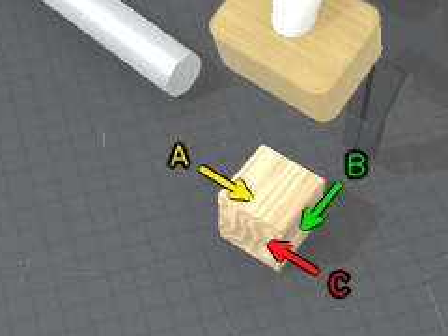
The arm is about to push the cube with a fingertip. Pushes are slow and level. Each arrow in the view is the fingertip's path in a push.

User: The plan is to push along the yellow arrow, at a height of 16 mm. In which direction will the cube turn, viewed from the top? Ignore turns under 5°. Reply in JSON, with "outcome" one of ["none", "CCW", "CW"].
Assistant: {"outcome": "none"}
